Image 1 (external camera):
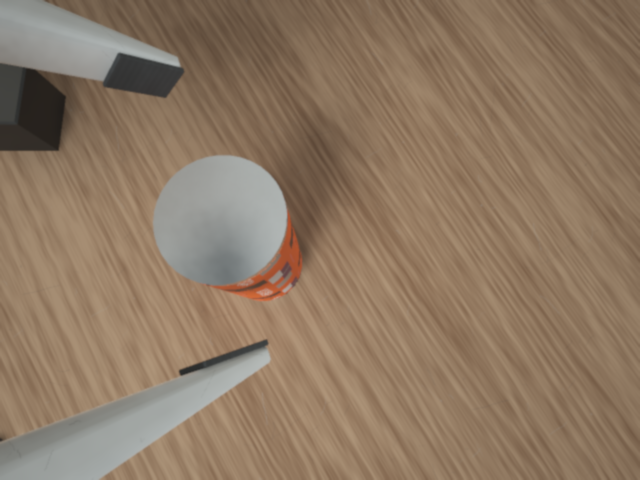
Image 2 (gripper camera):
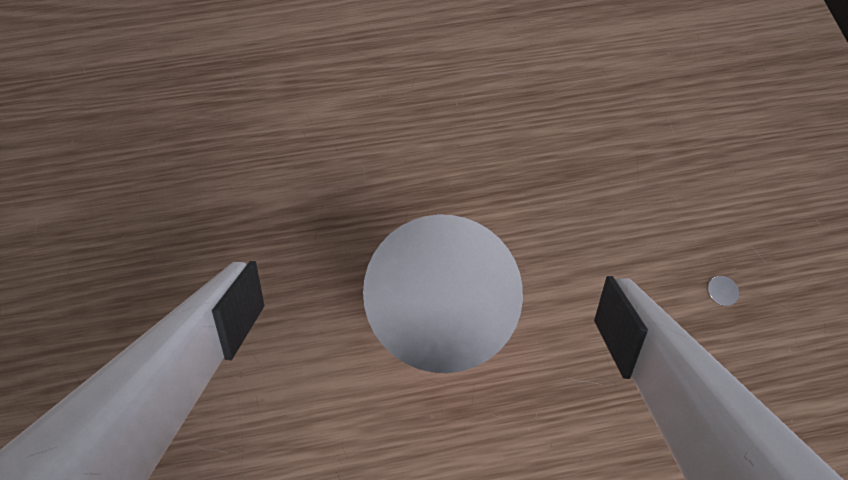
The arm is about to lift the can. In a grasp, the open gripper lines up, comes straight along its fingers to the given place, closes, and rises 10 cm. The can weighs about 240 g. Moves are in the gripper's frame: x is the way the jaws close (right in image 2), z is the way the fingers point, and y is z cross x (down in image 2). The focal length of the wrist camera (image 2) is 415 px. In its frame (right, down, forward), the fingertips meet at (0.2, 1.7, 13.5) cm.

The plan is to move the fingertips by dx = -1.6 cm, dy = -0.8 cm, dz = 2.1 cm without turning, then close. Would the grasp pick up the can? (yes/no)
yes
